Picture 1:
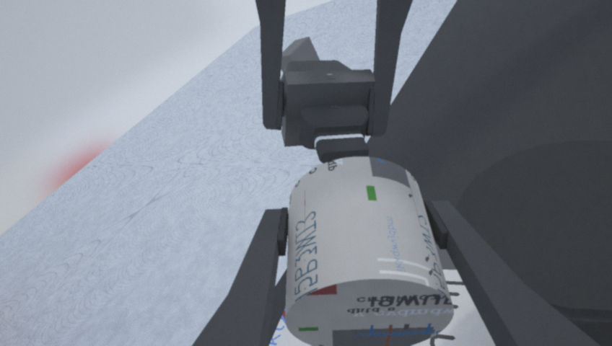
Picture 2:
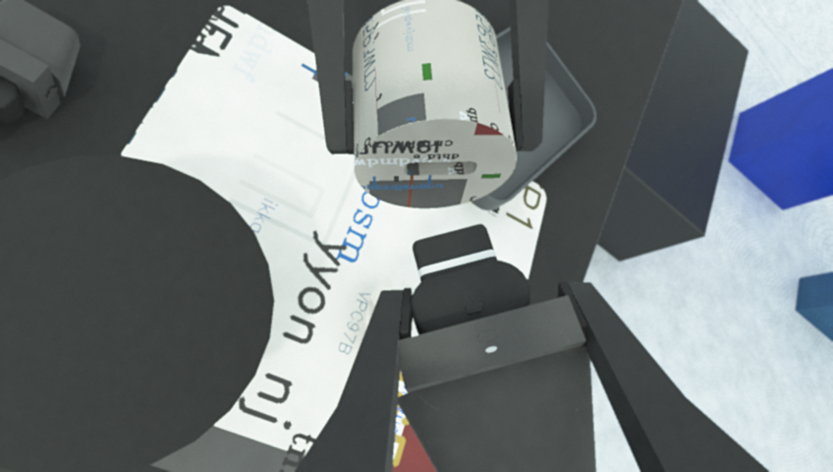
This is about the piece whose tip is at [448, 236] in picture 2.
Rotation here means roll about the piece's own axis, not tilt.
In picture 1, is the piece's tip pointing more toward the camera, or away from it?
toward
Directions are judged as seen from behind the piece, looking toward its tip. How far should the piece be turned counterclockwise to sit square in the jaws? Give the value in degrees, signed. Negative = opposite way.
-1
